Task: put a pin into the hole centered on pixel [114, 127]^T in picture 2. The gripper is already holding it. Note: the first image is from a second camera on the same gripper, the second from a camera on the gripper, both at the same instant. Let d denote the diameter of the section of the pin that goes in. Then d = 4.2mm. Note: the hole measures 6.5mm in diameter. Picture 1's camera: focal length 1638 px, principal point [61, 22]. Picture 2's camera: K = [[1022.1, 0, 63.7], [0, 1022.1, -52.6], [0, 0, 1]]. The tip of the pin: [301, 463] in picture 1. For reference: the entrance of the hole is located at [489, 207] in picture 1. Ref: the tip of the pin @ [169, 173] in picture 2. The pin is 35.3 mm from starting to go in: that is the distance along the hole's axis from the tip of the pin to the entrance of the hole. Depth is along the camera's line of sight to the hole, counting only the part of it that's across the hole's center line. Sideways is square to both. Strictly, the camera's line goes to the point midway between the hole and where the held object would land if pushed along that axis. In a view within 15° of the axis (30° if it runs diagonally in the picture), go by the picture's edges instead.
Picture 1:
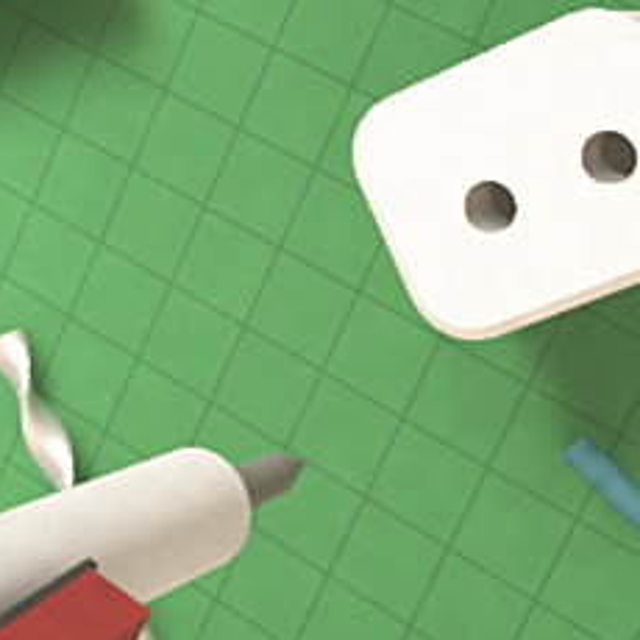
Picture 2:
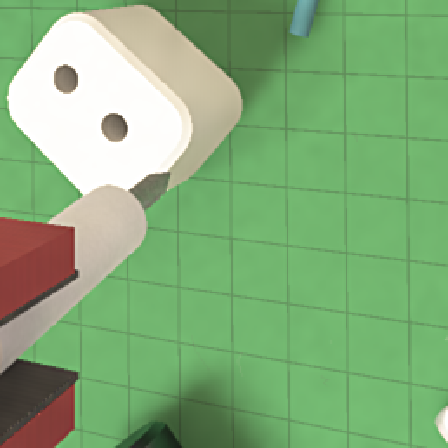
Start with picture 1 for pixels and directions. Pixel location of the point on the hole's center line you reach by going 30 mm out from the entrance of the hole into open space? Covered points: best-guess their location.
[424, 235]
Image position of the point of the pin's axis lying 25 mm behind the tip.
[187, 512]
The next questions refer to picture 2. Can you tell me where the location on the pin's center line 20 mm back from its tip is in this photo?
[121, 213]
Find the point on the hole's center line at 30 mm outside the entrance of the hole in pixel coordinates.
[47, 152]
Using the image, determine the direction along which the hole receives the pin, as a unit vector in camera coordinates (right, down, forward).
[0.46, 0.00, 0.89]
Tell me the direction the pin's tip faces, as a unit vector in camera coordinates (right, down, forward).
[0.46, -0.11, 0.88]
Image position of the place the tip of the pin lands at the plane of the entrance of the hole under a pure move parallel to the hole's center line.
[233, 139]
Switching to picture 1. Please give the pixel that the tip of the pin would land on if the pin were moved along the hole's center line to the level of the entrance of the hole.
[396, 394]
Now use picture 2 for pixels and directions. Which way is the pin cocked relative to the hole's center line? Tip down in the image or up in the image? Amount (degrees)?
5 degrees up
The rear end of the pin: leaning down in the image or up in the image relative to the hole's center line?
down
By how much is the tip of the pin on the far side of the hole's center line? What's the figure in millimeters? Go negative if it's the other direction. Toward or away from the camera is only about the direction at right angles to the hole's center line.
-23.6
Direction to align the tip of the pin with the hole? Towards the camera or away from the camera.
away
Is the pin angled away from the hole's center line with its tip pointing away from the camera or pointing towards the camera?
towards
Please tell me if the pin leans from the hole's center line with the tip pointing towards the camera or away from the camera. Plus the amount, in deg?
3 degrees towards
